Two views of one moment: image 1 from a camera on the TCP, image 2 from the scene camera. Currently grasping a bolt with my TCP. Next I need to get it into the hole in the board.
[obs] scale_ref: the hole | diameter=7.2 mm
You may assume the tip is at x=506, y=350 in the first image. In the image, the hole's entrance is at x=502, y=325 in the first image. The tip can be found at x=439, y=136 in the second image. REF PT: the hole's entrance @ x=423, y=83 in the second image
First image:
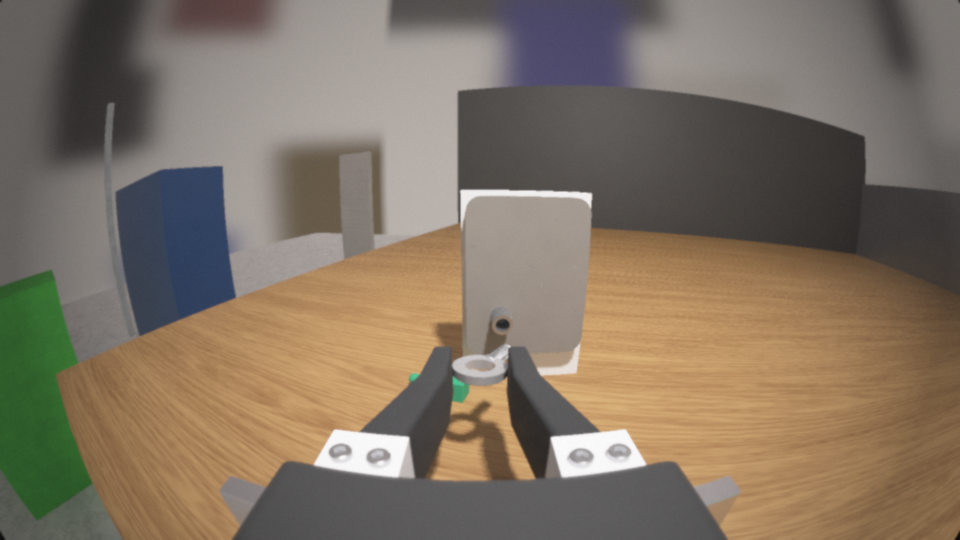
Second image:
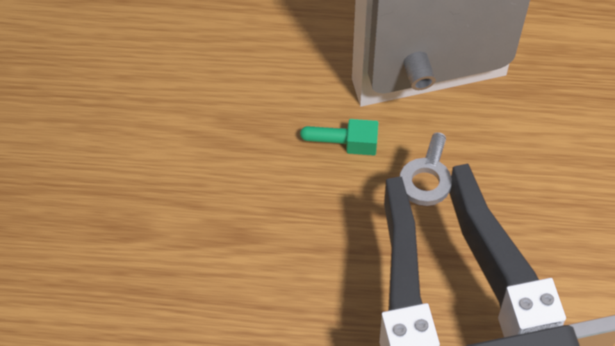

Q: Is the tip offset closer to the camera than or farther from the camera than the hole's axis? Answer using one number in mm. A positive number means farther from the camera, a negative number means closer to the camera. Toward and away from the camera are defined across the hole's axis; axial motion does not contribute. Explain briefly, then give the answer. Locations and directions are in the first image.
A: The first image: tip at x=506, y=350, hole at x=502, y=325
The second image: tip at x=439, y=136, hole at x=423, y=83
Let g be the gap along the axis, d the offset away from the first image's camera, and s the offset to the right in the first image
s ≈ -1.0 mm
In the first image it looks 11.1 mm out along the axis: 0.41 g + 0.91 d + 0.01 s = 11.1
In the second image it looks 22.5 mm out along the axis: 0.87 g + 0.49 d + 0.01 s = 22.5
Solving: g = 25.5 mm, d = 0.7 mm
Answer: 0.7

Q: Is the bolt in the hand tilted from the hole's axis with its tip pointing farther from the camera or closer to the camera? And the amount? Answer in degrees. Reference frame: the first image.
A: Farther, 15 deg

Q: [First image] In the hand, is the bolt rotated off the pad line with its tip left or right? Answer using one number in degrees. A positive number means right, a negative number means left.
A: 29
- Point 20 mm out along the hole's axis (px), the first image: x=506, y=343
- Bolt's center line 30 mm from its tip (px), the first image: x=470, y=376
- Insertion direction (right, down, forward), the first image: [-0.03, -0.23, 0.97]
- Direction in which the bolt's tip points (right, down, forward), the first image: [0.49, -0.10, 0.87]
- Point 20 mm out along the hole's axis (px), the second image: x=437, y=123
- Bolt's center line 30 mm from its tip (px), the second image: x=421, y=195
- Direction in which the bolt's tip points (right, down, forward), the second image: [0.29, -0.79, 0.54]
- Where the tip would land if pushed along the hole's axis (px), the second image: x=421, y=85
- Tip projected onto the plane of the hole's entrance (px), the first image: x=501, y=327
